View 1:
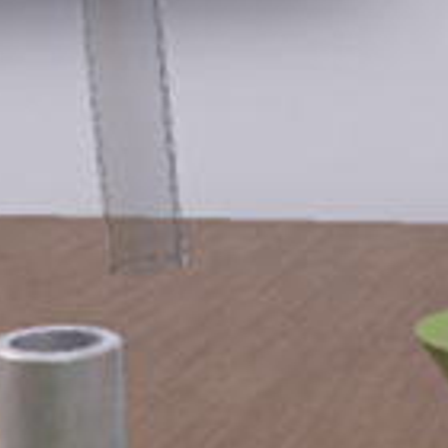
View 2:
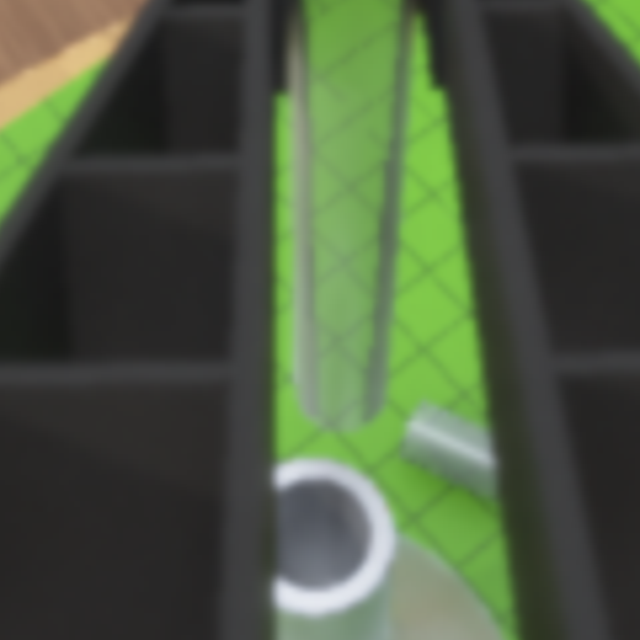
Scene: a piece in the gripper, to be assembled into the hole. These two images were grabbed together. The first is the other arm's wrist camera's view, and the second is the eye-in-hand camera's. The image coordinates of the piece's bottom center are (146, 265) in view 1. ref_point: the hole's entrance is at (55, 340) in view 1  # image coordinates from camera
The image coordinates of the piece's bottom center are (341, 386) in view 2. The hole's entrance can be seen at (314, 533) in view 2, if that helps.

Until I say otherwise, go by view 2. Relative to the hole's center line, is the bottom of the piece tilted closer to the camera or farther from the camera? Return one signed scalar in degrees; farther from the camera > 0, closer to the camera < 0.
6

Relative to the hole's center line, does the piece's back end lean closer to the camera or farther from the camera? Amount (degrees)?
closer, 6°

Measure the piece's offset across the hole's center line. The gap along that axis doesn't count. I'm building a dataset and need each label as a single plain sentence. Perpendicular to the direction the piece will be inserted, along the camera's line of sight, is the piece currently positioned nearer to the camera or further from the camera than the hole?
It is positioned further from the camera.

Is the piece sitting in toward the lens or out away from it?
out
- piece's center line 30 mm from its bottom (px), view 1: (122, 34)
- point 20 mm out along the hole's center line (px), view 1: (49, 189)
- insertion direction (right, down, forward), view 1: [0.06, 0.94, 0.33]
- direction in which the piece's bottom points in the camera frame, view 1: [0.14, 0.91, 0.38]
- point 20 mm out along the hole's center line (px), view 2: (314, 459)
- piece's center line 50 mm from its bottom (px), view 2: (346, 209)
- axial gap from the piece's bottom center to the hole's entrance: 8.6 mm
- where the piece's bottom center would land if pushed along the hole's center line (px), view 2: (340, 419)
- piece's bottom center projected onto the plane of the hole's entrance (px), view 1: (148, 328)
